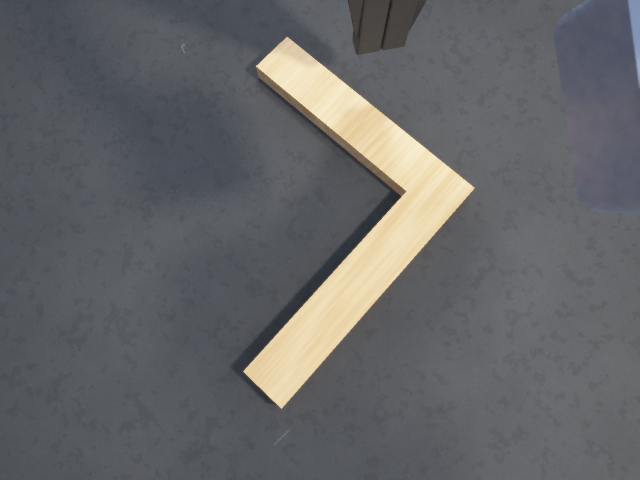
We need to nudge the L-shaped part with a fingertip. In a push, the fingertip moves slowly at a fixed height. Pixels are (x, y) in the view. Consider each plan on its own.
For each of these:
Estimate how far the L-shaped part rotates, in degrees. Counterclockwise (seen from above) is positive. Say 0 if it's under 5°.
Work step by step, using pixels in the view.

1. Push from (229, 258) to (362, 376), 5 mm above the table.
Center of mass: (354, 205)
Looking along the push, its line passes 60 mm right of the center of mass.
Pushing on the right turns it counterclockwise.
Answer: 30

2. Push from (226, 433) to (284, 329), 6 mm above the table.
Center of mass: (354, 205)
The line of the push goes through the center of mass.
That leaves almost no lever to turn it.
Answer: 0
